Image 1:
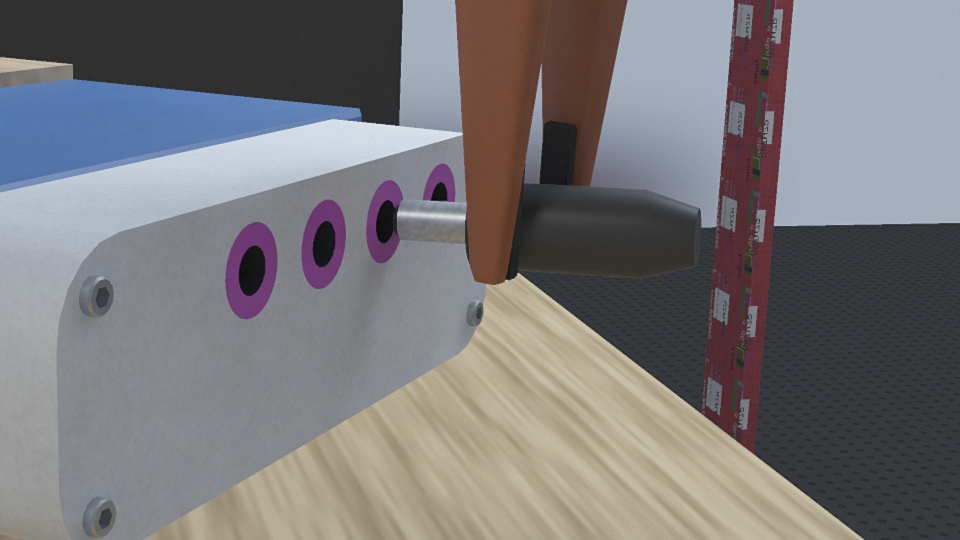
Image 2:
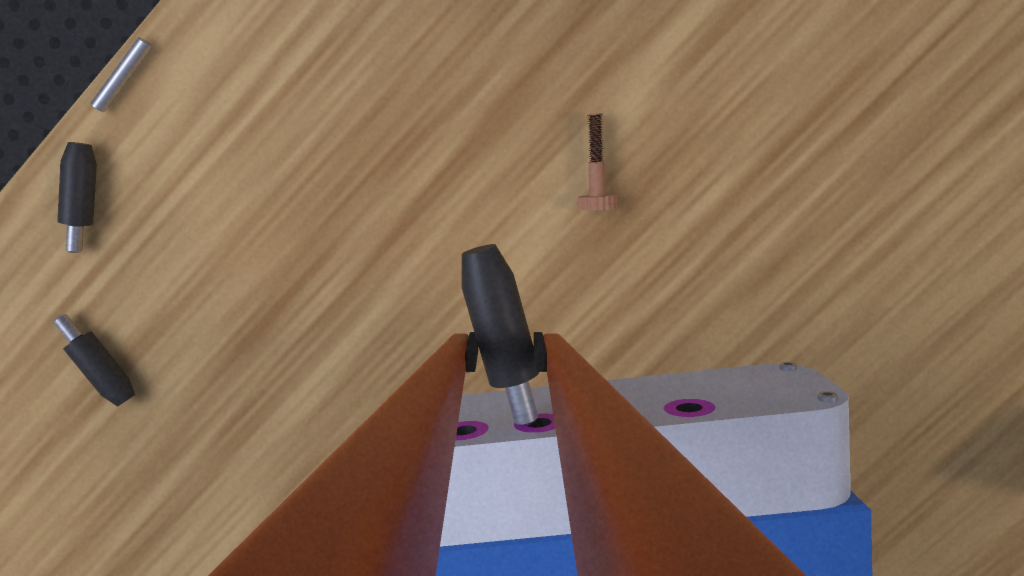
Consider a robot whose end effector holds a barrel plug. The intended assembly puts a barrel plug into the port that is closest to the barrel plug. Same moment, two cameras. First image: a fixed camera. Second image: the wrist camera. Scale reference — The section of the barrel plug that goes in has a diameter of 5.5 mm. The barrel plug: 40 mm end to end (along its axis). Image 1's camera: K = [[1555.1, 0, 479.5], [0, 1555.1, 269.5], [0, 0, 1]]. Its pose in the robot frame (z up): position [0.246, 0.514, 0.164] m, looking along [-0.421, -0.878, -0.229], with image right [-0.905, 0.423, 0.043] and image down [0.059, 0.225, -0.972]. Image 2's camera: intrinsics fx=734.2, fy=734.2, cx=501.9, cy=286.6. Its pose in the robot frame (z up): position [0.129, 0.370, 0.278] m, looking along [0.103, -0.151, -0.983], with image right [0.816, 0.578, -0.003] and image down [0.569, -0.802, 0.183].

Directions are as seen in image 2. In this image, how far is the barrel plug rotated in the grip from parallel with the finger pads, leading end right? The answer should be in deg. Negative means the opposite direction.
15
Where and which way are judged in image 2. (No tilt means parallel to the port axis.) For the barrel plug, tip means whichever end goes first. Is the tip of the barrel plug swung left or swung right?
It's swung right.
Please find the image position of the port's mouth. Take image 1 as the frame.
(385, 221)
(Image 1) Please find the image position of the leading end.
(397, 219)
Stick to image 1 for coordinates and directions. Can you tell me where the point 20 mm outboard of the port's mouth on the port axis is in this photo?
(524, 240)
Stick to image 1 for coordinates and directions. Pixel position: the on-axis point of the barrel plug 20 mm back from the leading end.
(542, 228)
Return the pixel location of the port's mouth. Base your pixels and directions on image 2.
(538, 422)
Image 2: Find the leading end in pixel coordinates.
(527, 422)
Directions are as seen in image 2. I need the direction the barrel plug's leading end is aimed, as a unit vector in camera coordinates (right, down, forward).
[0.26, 0.94, 0.21]
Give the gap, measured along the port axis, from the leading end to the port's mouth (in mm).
0.5 mm
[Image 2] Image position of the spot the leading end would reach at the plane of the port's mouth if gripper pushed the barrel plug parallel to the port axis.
(527, 424)
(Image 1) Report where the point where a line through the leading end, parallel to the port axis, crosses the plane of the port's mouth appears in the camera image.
(394, 218)
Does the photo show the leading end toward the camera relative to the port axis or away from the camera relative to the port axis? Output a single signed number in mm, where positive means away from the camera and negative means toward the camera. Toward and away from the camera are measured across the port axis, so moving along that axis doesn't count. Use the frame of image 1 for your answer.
2.5
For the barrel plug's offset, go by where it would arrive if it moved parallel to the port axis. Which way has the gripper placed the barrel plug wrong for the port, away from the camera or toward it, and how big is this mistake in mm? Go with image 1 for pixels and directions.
Away from the camera, 2.5 mm.
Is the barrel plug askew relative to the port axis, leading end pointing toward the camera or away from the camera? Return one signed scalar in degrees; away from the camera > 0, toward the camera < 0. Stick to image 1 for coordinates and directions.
-8
